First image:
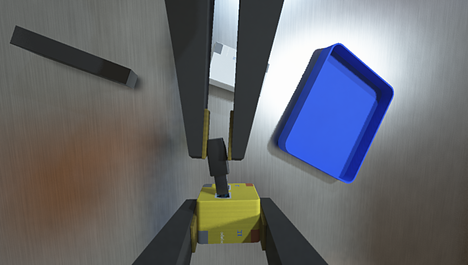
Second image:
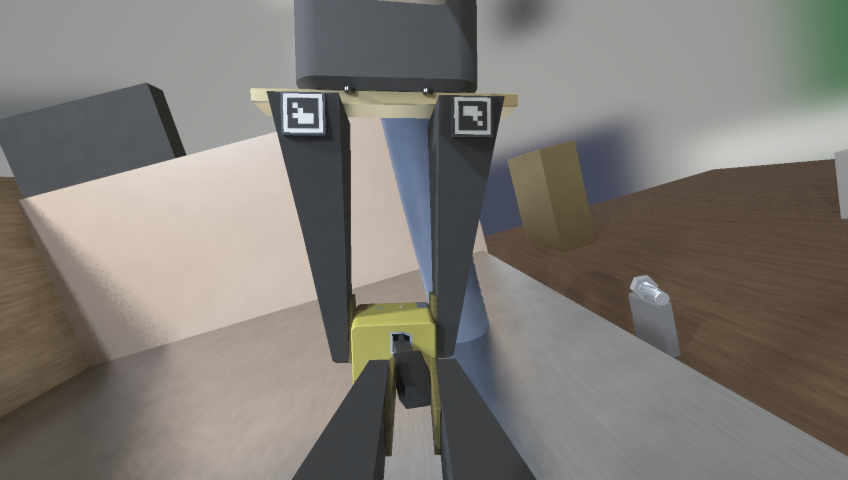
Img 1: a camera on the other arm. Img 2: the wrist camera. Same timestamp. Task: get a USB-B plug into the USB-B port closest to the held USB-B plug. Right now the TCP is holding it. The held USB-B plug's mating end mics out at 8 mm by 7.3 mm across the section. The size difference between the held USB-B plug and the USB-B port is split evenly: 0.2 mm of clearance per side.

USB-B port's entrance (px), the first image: [223, 195]
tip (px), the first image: [222, 192]
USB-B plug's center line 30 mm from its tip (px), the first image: [215, 144]
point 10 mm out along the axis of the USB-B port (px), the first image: [222, 178]
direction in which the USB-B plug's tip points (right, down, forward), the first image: [0.14, 0.99, 0.04]
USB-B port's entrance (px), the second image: [401, 342]
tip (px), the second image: [401, 348]
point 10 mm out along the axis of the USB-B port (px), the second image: [402, 354]
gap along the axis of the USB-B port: 1 mm
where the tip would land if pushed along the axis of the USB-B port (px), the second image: [401, 347]
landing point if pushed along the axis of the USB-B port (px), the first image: [222, 194]

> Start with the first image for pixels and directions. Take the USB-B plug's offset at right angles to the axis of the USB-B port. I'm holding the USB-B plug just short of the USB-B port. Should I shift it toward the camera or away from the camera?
I should shift it toward the camera.

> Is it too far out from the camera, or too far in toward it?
Too far out from the camera, 2 mm.

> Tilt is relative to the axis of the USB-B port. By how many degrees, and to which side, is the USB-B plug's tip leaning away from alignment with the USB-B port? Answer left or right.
8 degrees, right

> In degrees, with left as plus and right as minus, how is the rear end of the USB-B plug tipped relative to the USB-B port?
+8°

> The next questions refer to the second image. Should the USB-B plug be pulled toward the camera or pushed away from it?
pulled
